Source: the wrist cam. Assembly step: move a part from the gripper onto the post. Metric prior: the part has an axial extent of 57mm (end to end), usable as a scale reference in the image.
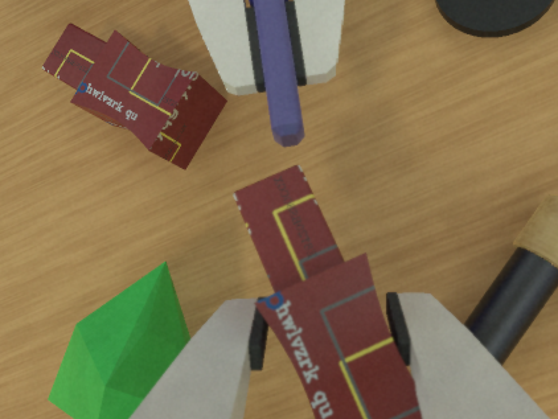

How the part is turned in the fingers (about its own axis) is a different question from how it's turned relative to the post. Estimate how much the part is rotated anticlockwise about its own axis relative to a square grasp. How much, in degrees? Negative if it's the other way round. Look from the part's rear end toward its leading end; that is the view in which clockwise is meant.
0
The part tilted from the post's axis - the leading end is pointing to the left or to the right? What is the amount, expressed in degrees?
left, 16°
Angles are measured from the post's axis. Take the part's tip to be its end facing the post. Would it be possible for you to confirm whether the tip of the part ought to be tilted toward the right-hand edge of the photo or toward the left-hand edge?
It ought to be tilted toward the right-hand edge.
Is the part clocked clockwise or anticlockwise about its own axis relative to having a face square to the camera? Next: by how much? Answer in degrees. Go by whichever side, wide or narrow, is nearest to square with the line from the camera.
clockwise, 1°
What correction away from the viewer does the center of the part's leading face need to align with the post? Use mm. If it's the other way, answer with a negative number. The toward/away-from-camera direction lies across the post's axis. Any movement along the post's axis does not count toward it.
-2.7
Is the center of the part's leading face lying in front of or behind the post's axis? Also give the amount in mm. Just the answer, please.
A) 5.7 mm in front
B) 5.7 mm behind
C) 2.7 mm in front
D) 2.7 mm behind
D
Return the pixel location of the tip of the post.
(289, 140)
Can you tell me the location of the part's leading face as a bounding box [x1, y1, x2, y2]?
[231, 162, 303, 213]
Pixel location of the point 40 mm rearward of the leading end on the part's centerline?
(349, 368)
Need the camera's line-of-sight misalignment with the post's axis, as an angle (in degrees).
70°
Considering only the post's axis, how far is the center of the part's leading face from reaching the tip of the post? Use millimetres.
9.5 mm
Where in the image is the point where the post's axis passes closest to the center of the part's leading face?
(295, 183)
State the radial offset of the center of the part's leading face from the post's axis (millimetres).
6.2 mm
